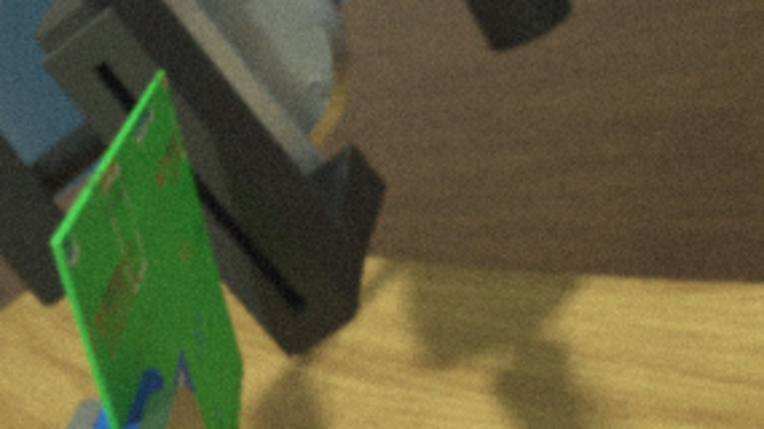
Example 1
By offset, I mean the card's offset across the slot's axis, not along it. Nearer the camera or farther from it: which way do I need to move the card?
Nearer the camera.
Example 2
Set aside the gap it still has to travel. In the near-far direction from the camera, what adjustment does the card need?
Move it nearer the camera.
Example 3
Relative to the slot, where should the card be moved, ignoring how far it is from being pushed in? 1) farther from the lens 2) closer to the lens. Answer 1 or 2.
2
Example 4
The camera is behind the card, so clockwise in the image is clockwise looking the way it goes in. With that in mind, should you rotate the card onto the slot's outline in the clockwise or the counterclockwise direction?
Rotate it in the counterclockwise direction.
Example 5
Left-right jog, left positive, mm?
1.7 mm
